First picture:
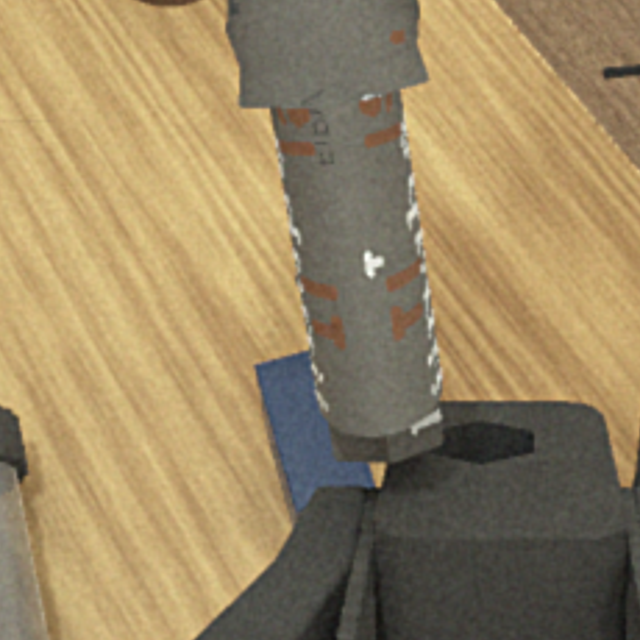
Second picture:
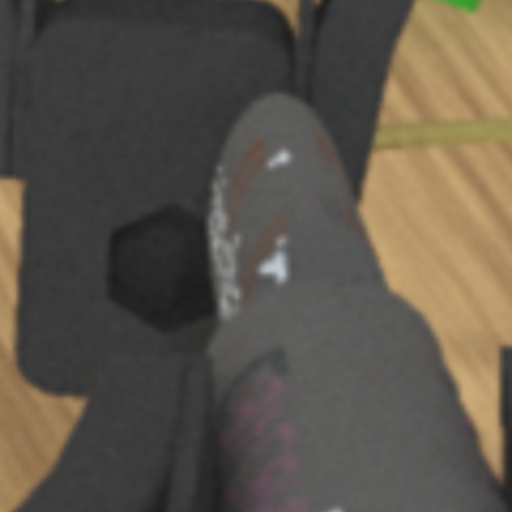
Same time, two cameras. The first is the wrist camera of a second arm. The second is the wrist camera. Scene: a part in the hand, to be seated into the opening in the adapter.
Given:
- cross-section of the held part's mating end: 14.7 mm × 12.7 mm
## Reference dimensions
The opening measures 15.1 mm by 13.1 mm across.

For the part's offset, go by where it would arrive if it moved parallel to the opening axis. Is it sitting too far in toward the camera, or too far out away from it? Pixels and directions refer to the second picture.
Too far in toward the camera
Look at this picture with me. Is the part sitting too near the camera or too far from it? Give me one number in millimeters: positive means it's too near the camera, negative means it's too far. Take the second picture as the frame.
+8 mm
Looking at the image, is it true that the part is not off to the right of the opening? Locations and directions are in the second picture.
No
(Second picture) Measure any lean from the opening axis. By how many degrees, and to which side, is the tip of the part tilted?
7° to the left
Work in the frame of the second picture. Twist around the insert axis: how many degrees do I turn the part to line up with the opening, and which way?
7°, clockwise
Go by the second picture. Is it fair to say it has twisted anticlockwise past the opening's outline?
Yes
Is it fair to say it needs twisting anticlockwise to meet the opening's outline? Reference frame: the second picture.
No
